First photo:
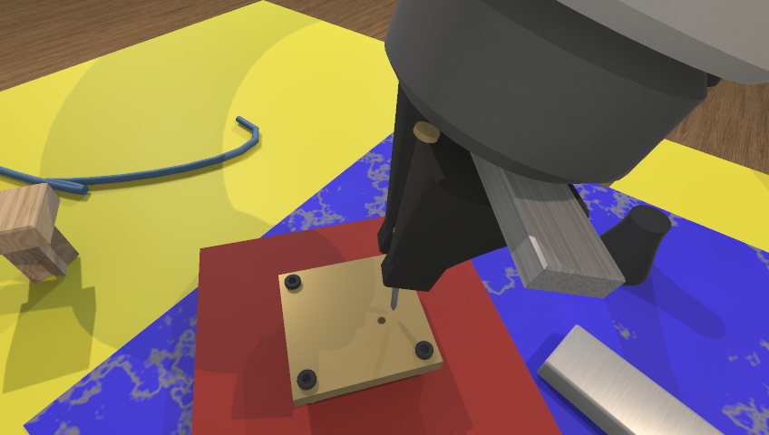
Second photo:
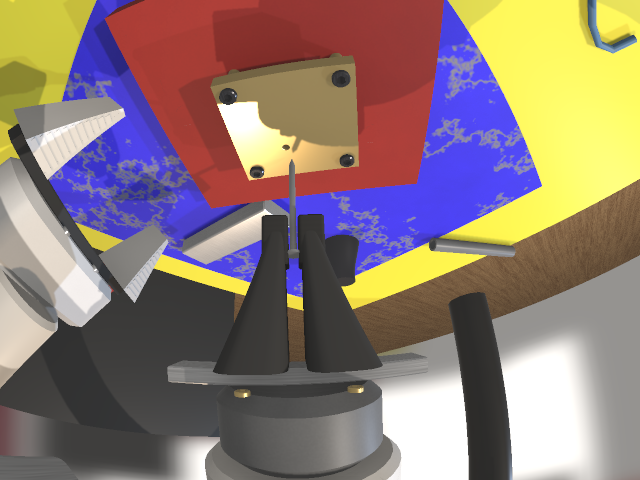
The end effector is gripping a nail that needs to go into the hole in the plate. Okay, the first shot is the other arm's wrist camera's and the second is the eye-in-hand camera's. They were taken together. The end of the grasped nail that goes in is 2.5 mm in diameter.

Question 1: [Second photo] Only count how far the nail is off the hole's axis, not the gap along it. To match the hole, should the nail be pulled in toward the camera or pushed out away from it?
Pulled in
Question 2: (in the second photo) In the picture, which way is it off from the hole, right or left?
right
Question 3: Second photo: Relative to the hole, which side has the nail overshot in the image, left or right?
Right
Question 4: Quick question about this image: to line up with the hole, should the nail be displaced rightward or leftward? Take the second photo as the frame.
It should be displaced leftward.
